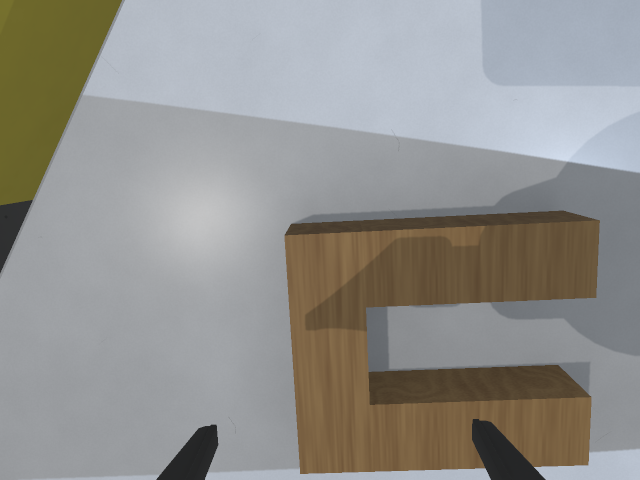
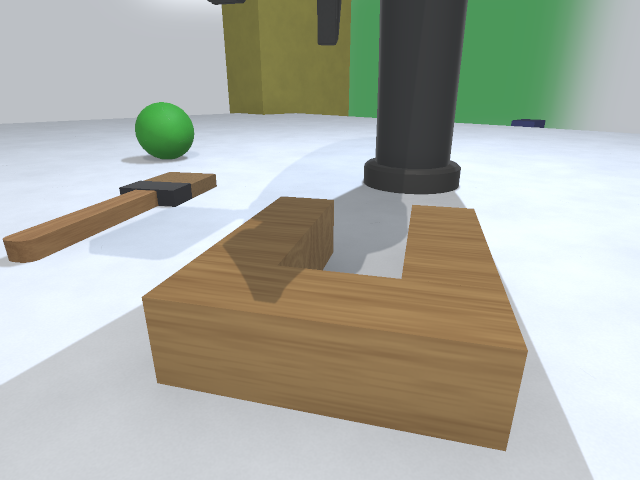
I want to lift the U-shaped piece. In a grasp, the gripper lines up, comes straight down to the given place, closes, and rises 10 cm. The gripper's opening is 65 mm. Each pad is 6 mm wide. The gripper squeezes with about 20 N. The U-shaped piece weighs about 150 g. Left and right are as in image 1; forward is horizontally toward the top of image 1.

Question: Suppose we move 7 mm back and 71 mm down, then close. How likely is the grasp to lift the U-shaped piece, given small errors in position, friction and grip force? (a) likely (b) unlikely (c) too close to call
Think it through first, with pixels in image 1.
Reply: Open fingertips: (259, 351) and (422, 347)
Their height above the table: 27 mm
Way in: clear.
The fingers overlap it by 3 mm from their tips.
Width at the pads: 29 mm
Once gripped, the pads press on it head-on.
Weight: about 150 g
Center of mass: (418, 340), 37 mm horizontally from the middle of where it's gripped
The pads can hold that.
Answer: a
